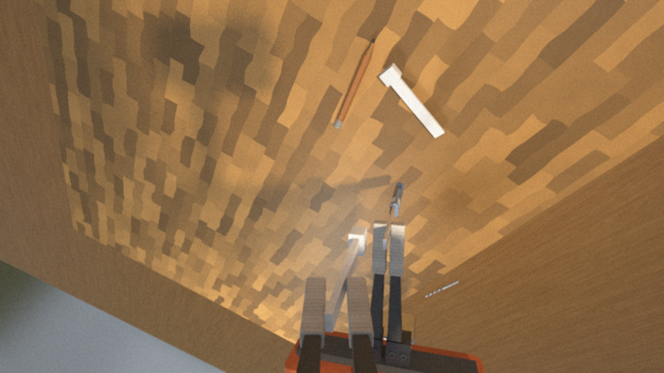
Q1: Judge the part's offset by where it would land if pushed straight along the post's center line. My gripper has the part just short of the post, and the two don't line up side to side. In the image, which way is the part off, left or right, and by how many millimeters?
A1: Left, 15.9 mm
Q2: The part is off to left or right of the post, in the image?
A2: Left
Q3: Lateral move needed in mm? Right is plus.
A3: 15.9 mm
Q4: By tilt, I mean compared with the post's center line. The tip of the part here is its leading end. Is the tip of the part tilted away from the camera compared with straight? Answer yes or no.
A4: no
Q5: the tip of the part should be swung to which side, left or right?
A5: right
